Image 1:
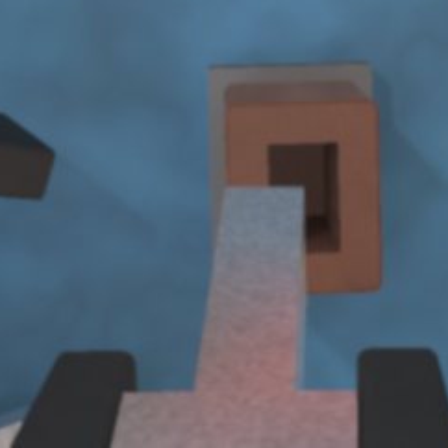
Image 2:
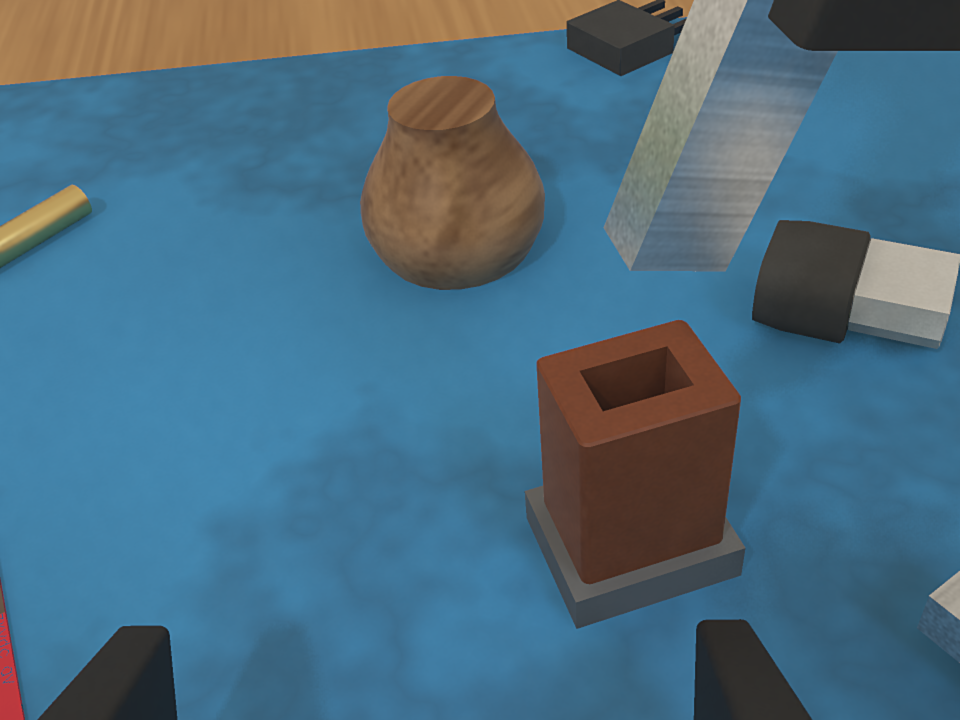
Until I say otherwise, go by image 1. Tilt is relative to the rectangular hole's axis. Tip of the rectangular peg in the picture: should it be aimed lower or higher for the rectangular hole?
lower
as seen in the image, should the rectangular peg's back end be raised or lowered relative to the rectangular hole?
it should be raised.
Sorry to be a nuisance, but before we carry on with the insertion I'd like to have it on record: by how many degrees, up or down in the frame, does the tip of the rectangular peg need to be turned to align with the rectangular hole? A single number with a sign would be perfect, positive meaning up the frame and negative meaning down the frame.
-18°
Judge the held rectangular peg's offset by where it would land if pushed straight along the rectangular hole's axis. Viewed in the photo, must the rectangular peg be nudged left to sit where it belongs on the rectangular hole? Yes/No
No
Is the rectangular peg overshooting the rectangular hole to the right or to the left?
left
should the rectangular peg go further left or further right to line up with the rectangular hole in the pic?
further right
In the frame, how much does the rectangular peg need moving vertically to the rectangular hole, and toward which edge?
1 mm, toward the top edge
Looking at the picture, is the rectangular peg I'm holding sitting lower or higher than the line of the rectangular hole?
lower
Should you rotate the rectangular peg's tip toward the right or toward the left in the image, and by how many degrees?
Toward the left, 4°
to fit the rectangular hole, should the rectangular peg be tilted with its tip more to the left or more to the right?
left
